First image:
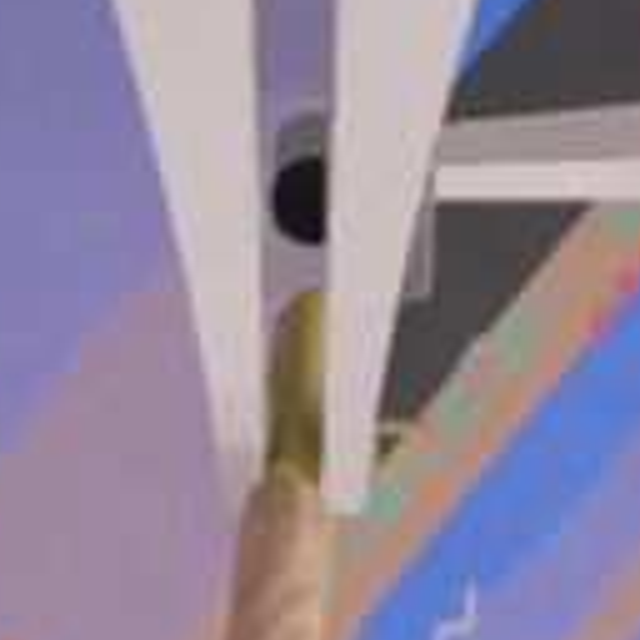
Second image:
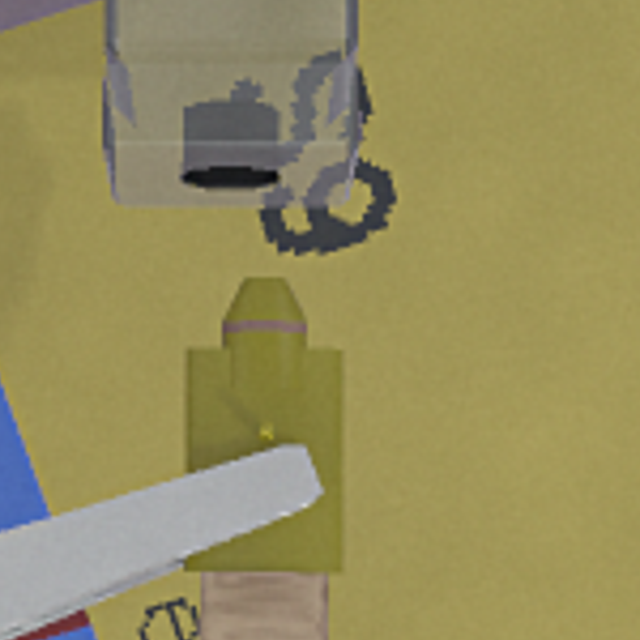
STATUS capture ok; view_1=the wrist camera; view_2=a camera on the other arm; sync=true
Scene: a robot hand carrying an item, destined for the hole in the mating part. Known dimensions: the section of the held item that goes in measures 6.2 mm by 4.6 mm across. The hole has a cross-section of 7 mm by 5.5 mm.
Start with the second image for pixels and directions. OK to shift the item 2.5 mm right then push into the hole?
No. That move goes the wrong way. Swing the item's tail end 5° closer to the camera, pivoting on its tip. Shift the item 2.5 mm left. Then slide it straight in.
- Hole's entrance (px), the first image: (314, 201)
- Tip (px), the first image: (313, 304)
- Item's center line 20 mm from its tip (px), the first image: (287, 516)
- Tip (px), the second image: (264, 279)
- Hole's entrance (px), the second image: (230, 178)
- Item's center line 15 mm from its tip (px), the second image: (264, 488)
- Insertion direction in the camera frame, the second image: [0.02, -0.97, 0.22]
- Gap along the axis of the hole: 7.6 mm
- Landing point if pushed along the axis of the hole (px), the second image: (265, 178)
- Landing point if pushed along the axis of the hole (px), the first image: (313, 232)
